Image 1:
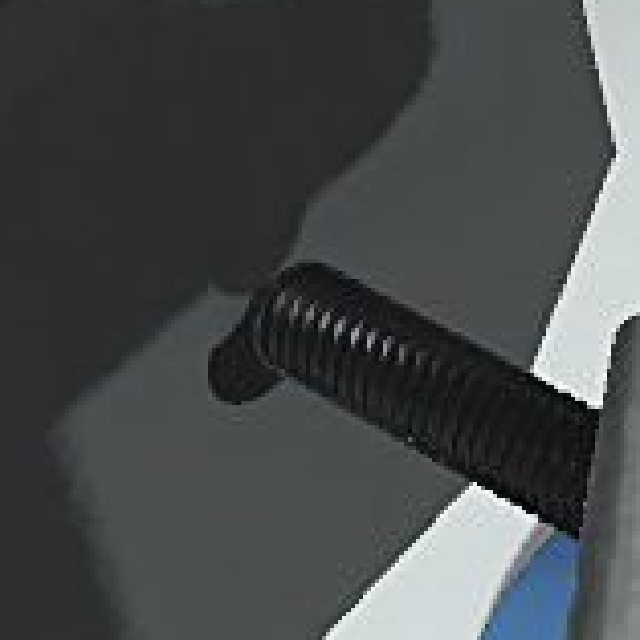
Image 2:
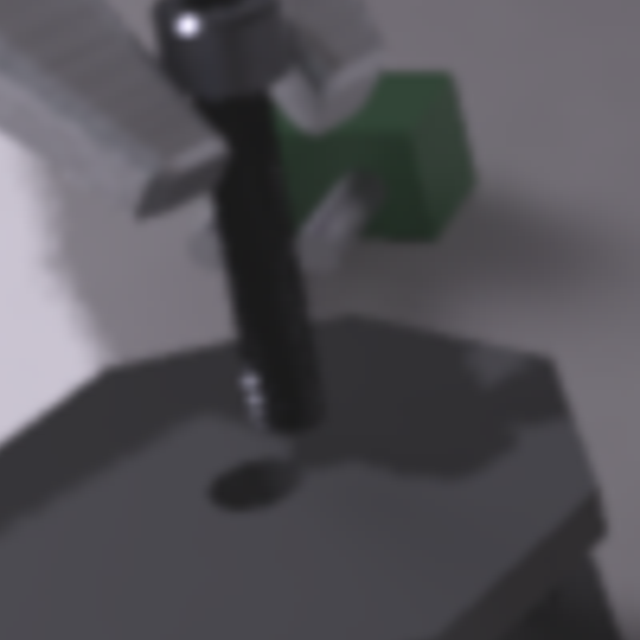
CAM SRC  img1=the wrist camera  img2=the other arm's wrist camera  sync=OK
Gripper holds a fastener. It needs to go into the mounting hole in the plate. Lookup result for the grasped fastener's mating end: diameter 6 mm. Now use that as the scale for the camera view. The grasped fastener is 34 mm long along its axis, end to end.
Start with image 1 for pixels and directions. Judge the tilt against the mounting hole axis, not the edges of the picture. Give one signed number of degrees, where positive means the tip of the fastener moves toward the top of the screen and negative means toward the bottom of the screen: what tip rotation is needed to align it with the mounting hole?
4
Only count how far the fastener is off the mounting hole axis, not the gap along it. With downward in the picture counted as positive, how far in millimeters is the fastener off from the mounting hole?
-2.1 mm
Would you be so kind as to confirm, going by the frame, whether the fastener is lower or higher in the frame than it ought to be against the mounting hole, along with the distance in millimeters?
Higher, 2.1 mm
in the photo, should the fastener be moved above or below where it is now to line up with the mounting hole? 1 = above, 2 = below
2
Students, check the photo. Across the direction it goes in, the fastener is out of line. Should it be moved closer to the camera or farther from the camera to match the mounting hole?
Farther
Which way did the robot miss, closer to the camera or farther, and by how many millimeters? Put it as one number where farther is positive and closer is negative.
-4.3 mm
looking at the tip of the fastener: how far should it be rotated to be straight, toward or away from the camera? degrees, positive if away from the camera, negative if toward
-4°
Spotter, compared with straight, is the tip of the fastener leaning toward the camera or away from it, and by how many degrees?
Away from the camera, 4°
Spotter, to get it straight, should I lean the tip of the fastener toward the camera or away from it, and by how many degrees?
Toward the camera, 4°
